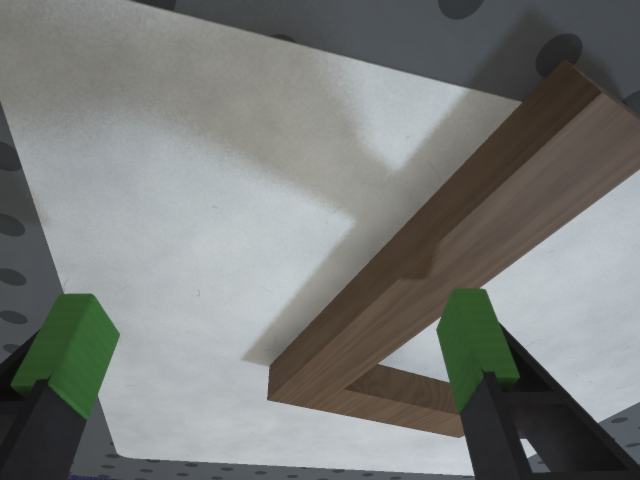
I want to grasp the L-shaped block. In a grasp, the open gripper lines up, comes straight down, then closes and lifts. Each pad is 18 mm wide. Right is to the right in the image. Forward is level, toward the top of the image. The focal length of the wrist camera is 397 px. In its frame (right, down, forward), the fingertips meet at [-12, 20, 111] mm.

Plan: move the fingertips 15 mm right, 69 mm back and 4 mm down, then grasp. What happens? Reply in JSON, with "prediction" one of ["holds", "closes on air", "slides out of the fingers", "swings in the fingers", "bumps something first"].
{"prediction": "closes on air"}

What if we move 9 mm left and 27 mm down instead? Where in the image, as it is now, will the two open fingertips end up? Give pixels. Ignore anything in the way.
[111, 245] and [396, 242]

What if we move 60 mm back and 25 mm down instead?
[182, 344] and [398, 341]
